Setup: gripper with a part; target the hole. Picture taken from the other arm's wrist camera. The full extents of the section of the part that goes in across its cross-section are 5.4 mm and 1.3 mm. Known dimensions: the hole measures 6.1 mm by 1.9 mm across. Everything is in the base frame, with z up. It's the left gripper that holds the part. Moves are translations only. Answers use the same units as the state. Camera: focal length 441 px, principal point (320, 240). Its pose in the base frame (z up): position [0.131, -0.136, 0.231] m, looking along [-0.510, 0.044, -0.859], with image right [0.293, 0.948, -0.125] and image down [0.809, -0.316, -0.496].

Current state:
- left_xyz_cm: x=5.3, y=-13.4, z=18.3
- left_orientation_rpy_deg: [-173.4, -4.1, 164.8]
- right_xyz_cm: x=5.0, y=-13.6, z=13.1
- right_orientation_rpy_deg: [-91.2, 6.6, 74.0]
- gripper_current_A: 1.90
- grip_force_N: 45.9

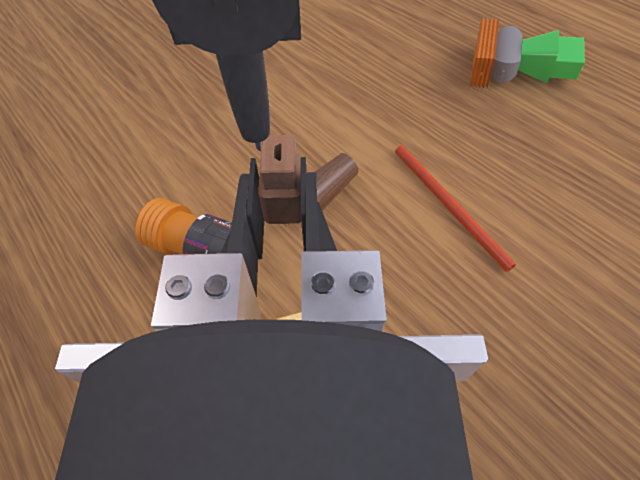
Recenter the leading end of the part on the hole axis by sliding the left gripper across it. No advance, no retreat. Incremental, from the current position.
x=0.1, y=0.4, z=-0.1
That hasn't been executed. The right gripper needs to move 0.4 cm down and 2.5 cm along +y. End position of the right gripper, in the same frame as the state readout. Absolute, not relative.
x=5.0, y=-11.1, z=12.7
